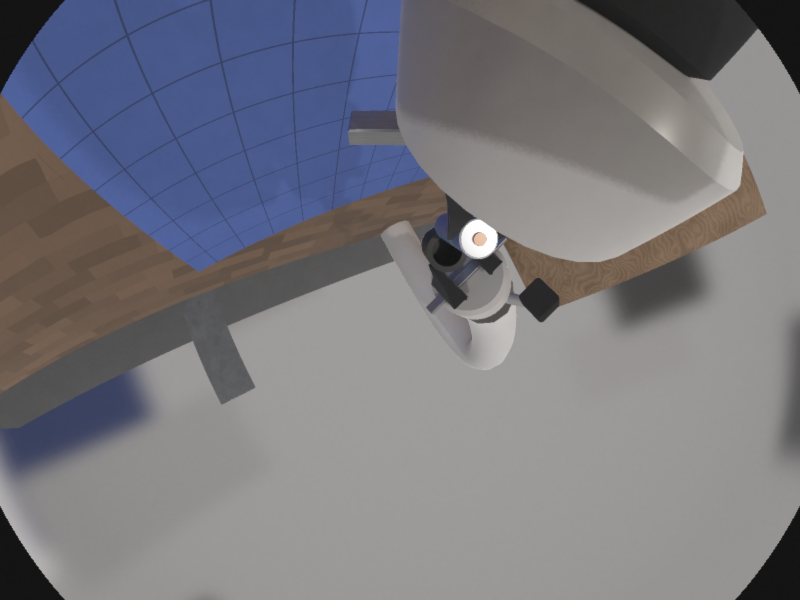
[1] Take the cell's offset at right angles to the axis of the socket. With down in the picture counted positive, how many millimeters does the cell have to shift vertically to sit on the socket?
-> 17 mm
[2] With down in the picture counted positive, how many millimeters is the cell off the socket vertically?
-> -17 mm
